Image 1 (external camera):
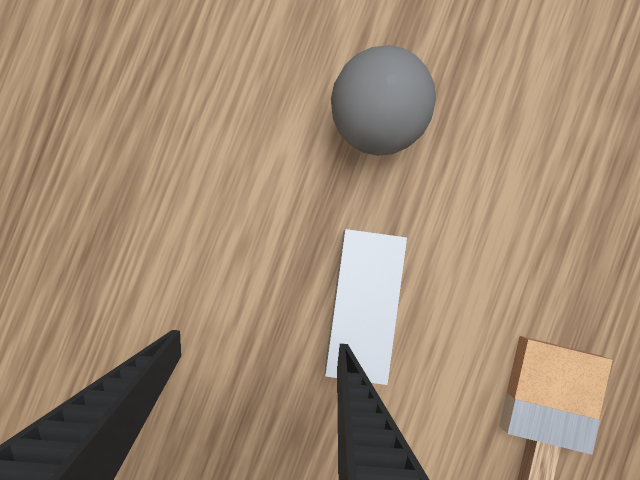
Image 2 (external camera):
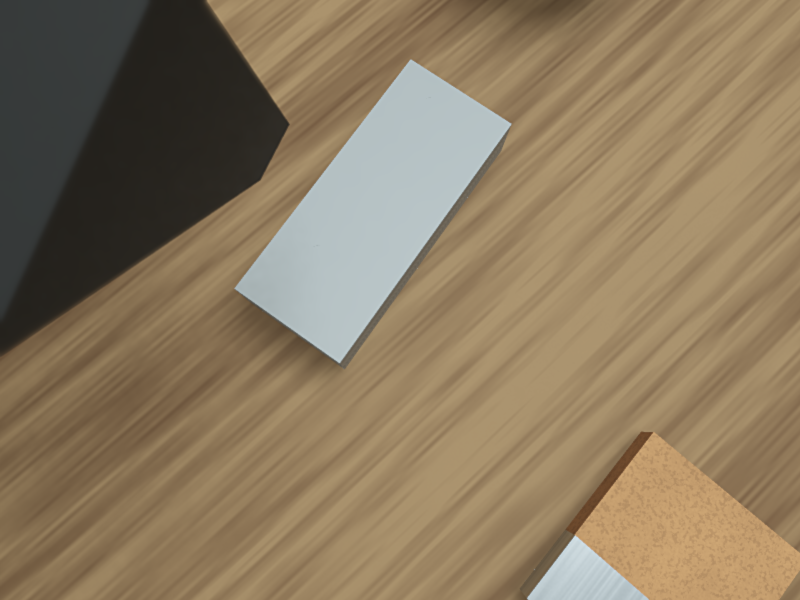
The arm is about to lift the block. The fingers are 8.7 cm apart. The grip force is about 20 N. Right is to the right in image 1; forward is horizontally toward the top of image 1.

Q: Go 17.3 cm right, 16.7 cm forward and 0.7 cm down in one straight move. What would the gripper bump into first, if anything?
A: Nothing
